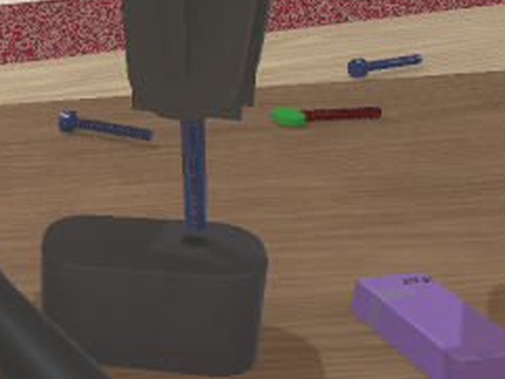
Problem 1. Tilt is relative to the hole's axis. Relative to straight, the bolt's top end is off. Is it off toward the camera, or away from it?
toward
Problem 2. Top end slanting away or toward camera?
toward
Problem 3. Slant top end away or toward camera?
away
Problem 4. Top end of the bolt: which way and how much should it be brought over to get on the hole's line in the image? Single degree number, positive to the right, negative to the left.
4°
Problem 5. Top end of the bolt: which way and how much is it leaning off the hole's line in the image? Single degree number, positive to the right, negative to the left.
-4°
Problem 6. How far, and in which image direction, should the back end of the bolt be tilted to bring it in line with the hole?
4° to the right
